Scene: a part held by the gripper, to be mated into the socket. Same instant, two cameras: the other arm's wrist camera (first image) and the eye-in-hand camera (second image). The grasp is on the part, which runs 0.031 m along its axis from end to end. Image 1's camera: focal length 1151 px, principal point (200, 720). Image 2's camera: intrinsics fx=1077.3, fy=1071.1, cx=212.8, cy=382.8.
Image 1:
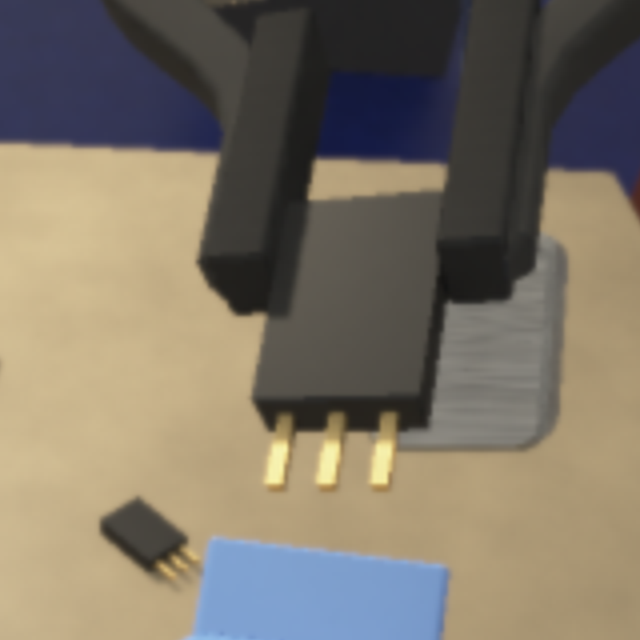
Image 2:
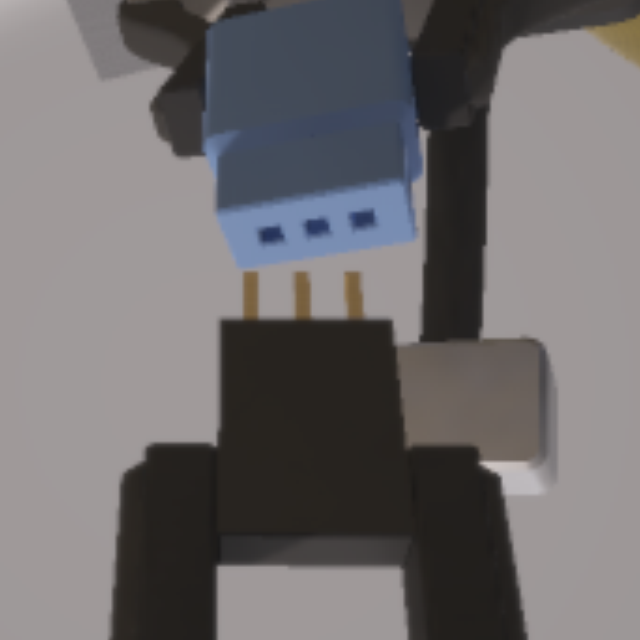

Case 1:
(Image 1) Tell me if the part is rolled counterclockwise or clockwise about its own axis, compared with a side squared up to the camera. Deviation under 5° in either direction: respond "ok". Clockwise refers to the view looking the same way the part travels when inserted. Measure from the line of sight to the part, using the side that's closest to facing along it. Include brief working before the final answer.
Across its tip, its midline runs from (268, 487) to (388, 488)
Square to the camera, that would run from (265, 478) to (388, 497)
So it's rolled about 17° clockwise
Answer: clockwise

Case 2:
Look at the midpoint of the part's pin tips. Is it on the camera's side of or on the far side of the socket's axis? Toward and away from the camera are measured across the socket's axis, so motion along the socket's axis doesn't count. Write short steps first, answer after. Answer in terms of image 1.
Image 1: tip at (327, 488), socket at (326, 571)
Image 2: tip at (301, 276), socket at (317, 228)
Let g be the gap along the axis, d the offset away from image 1's camera, and s the offset to the right in image 1
s ≈ -1.0 mm
In image 1 it looks 7.7 mm out along the axis: 0.93 g - 0.36 d = 7.7
In image 2 it looks 4.7 mm out along the axis: 0.75 g - 0.65 d - 0.12 s = 4.7
Solving: g = 10.0 mm, d = 4.5 mm
Answer: far side

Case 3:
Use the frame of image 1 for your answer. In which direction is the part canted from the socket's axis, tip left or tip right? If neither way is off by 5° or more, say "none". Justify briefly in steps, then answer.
Tip at (327, 488)
30 mm back along its center line: (372, 220)
If it were straight, that would be at (366, 212)
The difference has a component of 6.4 px right
At about 10.01 px/mm, that's 6.4 / 10.01 = 0.6 mm
Its back end leans asin(0.6 / 30) = 1° that way, so its tip points left
Answer: none

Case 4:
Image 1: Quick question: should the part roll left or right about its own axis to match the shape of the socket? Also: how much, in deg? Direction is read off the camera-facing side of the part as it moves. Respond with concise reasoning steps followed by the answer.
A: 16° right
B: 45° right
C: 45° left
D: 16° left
Across its tip, its midline runs from (268, 487) to (388, 488)
Matched to the socket, that would run from (265, 479) to (389, 496)
So it's rolled about 16° left
Answer: A
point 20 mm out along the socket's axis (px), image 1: (355, 368)
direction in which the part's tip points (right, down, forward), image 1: [-0.18, 0.95, -0.26]
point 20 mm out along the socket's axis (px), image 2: (323, 381)
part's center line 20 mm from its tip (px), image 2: (308, 444)
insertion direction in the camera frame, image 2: [0.02, -0.84, 0.55]
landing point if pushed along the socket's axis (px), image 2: (298, 202)
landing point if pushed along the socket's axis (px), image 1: (312, 587)
